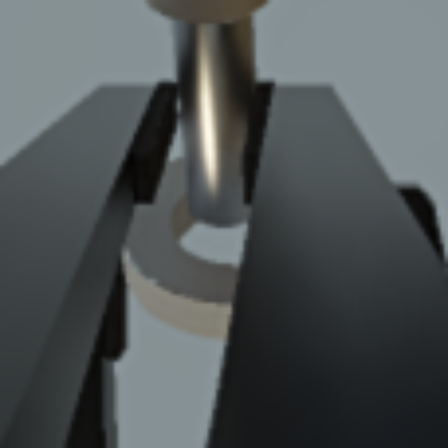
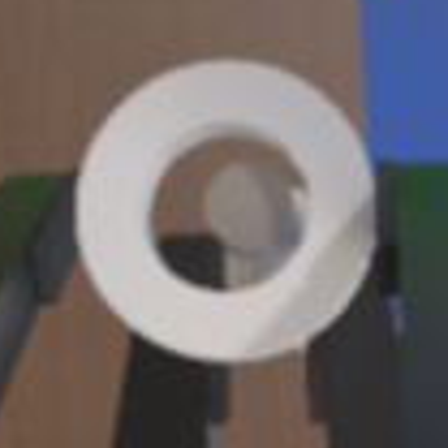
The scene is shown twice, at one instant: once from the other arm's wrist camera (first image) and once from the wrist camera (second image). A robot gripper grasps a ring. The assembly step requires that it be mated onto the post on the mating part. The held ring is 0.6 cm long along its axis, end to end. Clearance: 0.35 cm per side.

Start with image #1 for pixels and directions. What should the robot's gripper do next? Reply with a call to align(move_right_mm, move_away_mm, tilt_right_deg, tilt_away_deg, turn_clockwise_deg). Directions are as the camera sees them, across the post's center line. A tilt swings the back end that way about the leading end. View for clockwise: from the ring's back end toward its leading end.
align(-1.5, 1.4, 0, 0, 0)
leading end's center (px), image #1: (240,216)
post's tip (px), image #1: (225,203)
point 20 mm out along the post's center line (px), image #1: (236,332)
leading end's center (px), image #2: (230,216)
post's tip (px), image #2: (249,205)
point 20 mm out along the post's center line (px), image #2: (225,164)
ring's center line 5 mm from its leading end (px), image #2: (224,207)
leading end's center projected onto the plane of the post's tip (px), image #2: (231,218)
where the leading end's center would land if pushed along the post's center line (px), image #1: (240,210)
